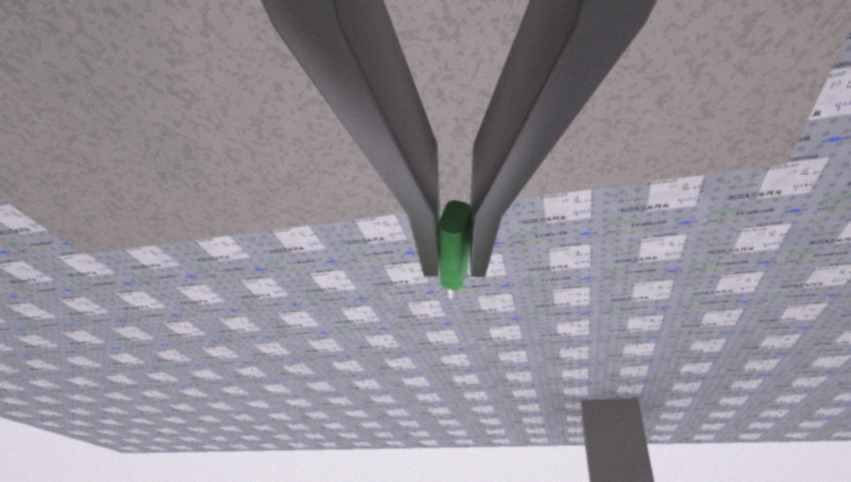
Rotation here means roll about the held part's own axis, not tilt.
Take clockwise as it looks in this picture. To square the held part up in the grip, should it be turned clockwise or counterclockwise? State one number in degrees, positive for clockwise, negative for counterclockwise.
-17

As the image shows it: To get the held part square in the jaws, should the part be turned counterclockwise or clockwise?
Counterclockwise

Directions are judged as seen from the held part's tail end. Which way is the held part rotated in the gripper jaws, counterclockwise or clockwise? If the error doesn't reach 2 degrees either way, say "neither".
Clockwise
